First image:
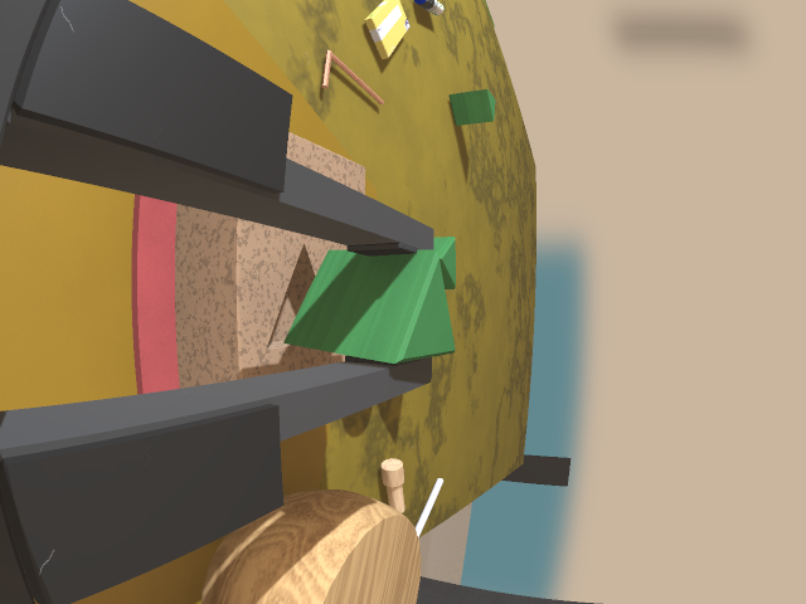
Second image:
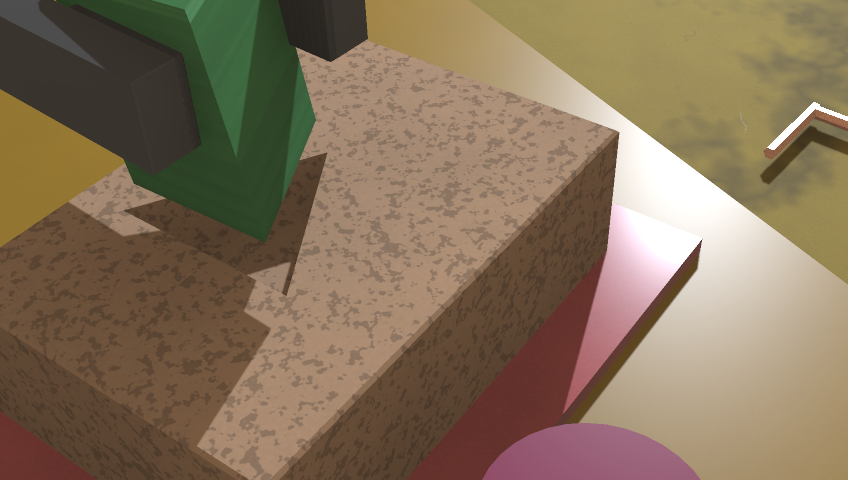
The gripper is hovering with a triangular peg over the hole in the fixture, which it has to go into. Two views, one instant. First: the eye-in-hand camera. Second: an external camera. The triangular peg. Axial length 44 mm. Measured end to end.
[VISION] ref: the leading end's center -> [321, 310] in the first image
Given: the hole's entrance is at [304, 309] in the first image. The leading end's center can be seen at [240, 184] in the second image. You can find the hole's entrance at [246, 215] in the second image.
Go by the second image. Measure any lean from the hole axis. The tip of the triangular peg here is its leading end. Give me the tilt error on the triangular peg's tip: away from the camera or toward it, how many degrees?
Toward the camera, 4°
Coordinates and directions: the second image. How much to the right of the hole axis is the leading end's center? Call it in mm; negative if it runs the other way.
-0.1
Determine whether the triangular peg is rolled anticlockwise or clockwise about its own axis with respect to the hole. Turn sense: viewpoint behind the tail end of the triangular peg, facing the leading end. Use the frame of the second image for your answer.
clockwise
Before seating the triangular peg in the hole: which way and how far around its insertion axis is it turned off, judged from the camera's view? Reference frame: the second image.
clockwise 3°
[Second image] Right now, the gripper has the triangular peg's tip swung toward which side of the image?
Right
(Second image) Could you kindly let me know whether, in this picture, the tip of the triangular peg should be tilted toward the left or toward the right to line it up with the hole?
The tip should be tilted toward the left.
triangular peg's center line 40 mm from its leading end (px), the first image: [423, 321]
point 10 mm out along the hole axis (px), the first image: [327, 310]
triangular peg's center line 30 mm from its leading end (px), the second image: [189, 39]
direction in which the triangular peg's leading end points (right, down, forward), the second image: [0.17, 0.76, 0.62]
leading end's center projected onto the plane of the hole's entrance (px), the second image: [245, 215]
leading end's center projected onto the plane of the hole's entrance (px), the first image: [304, 309]
